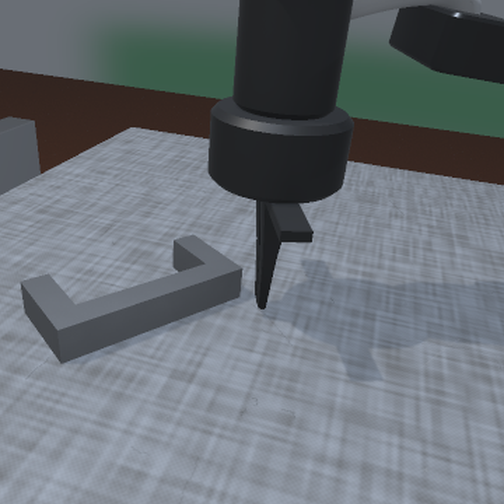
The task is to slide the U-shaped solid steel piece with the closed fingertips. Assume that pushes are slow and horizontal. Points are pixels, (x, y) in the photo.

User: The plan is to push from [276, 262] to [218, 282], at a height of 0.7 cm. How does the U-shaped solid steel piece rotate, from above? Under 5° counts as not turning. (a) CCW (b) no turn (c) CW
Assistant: b
